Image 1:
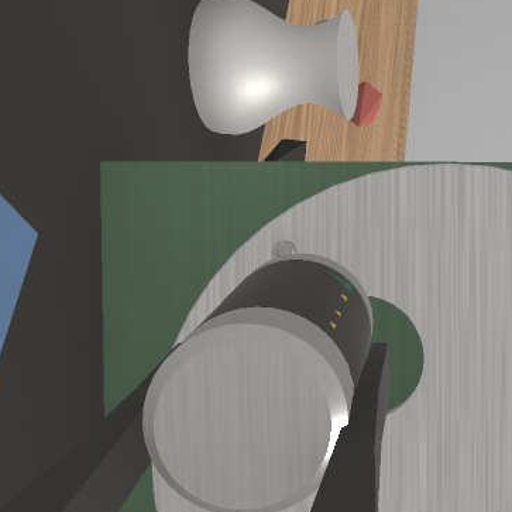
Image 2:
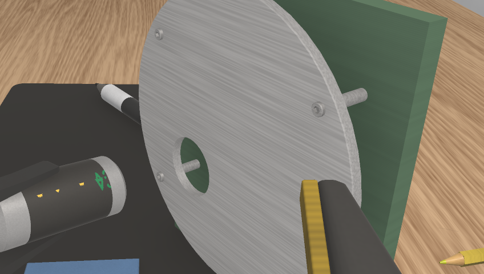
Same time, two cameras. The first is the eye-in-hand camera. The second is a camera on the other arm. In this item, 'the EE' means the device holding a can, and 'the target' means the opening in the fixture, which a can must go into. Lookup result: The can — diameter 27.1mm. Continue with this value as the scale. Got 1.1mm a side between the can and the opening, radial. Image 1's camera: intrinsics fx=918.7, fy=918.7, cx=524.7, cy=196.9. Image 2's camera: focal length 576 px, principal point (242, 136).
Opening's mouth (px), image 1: (360, 358)
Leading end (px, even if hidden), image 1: (303, 320)
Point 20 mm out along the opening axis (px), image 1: (342, 378)
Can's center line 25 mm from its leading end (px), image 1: (282, 357)
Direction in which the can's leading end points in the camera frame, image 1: [-0.10, -0.12, 0.99]
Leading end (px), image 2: (111, 184)
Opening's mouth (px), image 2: (190, 166)
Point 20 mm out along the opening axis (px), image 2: (154, 179)
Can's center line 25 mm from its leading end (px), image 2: (61, 198)
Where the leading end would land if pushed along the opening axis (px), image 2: (172, 163)
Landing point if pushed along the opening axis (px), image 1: (339, 295)
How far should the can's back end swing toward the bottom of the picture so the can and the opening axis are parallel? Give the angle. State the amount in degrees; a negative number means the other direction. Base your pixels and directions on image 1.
-5
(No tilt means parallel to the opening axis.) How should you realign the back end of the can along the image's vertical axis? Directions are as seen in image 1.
Tilt it up
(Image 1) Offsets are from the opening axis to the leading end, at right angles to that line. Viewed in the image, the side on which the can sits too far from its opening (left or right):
Left
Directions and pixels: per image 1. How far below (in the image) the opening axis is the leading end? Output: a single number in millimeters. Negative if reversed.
-14.6
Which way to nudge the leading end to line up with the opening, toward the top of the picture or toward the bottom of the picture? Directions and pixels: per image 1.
Down
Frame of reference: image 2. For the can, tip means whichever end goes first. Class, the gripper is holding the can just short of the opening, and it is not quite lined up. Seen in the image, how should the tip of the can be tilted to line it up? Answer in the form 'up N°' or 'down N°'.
up 2°
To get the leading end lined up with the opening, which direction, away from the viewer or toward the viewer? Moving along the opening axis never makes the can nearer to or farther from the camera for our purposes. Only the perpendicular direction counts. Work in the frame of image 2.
Toward
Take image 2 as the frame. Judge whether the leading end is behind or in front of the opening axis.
Behind
